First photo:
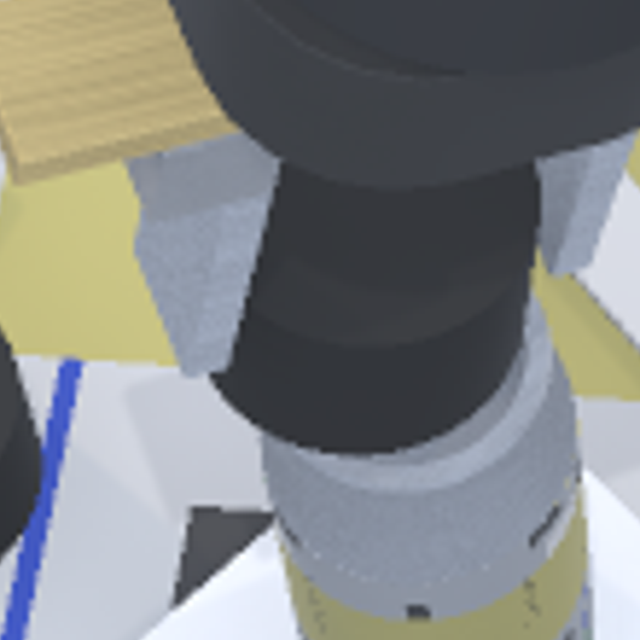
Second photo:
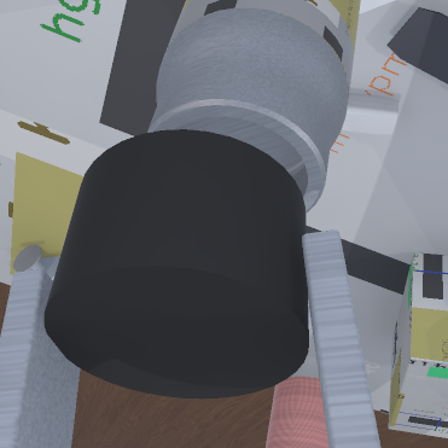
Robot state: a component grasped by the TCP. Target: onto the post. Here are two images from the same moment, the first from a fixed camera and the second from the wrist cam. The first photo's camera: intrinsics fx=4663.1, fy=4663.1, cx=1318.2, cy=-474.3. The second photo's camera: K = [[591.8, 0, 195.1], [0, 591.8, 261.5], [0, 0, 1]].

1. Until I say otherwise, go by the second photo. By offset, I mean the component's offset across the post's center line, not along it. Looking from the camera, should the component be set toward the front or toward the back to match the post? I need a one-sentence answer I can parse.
It should be set toward the back.
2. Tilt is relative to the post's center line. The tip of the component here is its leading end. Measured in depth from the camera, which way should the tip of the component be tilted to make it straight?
Toward the camera
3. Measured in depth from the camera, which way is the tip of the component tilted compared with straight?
Away from the camera
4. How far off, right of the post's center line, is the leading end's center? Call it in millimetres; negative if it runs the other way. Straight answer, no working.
-5.8
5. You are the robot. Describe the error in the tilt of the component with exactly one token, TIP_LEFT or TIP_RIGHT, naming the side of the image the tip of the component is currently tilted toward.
TIP_LEFT
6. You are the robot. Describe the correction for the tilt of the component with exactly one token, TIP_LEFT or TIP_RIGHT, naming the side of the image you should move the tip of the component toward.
TIP_RIGHT
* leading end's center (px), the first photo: x=359, y=310
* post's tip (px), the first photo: x=408, y=358
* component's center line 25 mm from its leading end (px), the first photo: x=368, y=216
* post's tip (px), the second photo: x=231, y=174
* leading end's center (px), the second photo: x=191, y=215
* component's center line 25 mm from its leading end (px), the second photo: x=178, y=320
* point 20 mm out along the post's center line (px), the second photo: x=212, y=247
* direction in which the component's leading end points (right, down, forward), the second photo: [0.09, -0.80, 0.59]
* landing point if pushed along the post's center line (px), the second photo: x=206, y=165
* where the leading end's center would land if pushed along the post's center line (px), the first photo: x=367, y=355
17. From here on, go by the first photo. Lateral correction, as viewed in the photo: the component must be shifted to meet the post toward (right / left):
Right
